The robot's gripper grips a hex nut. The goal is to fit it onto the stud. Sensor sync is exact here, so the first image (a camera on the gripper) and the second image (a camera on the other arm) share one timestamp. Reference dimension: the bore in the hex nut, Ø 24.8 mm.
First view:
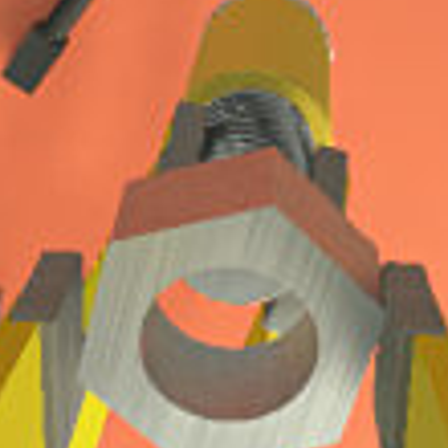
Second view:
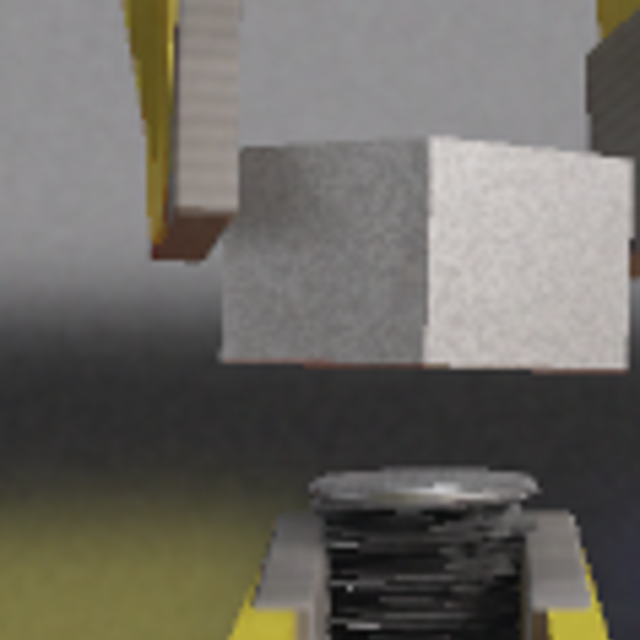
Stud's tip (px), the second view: (423, 477)
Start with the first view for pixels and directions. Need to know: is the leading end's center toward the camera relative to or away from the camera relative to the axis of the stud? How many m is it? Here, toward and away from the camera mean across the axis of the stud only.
0.000 m
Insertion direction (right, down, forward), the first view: [0.06, -0.51, 0.86]
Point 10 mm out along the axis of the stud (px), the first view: (233, 273)
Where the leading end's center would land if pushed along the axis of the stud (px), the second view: (423, 477)
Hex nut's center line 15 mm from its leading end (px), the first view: (229, 327)
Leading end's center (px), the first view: (233, 277)
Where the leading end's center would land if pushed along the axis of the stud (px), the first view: (237, 243)
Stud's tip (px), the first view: (237, 243)
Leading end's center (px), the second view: (422, 366)
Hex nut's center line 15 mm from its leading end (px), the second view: (426, 218)
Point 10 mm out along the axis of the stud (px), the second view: (422, 379)
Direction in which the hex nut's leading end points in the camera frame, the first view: [0.02, -0.50, 0.86]
